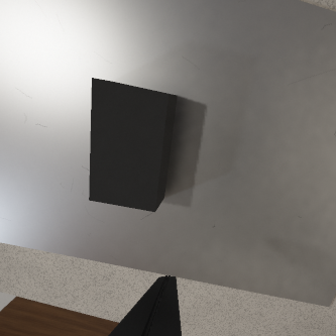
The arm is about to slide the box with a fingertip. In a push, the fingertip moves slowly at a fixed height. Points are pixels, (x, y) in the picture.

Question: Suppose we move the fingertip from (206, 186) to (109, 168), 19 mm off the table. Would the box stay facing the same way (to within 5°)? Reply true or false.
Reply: false
